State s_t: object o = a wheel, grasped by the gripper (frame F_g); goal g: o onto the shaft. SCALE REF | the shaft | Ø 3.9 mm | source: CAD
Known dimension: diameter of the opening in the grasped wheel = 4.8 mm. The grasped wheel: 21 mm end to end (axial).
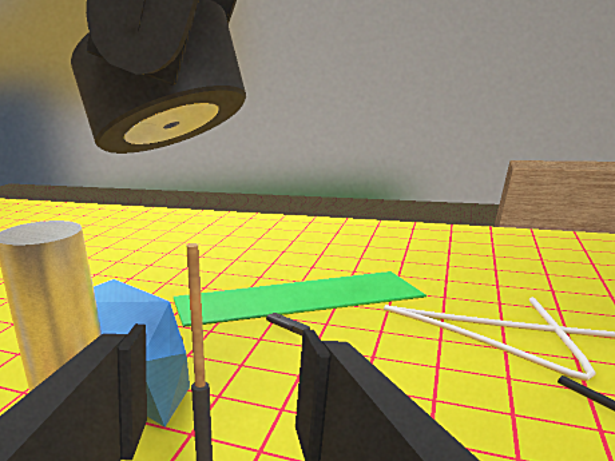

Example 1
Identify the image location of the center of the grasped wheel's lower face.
[171, 125]
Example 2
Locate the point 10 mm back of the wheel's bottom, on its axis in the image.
[160, 88]
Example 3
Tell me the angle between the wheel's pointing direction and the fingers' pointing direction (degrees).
42°
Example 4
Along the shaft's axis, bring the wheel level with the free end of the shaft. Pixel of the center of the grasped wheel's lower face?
[179, 244]
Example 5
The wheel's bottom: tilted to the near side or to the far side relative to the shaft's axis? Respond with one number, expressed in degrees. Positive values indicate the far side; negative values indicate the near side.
-20
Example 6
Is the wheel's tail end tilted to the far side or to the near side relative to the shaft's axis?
far side
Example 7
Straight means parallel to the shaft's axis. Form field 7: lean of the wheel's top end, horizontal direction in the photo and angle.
Left, 13°
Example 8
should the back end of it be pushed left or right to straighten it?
right
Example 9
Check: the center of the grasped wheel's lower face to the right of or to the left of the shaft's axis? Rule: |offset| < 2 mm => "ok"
left
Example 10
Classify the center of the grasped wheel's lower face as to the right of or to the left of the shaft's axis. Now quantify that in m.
left, 0.004 m
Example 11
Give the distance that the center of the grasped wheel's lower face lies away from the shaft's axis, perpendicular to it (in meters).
0.004 m
